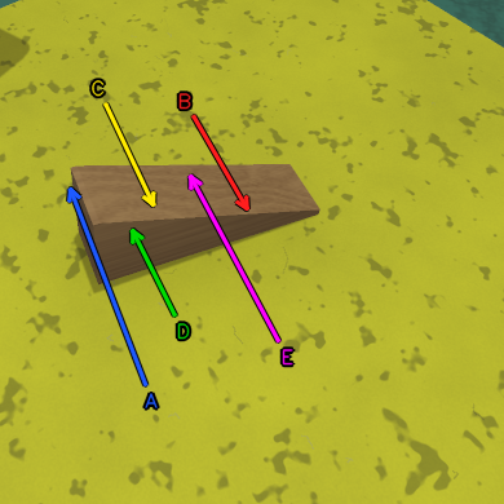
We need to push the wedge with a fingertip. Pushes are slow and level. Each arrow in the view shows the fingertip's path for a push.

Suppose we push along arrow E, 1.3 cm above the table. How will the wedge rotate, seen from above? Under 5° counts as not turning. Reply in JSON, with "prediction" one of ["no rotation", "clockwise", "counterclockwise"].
{"prediction": "counterclockwise"}
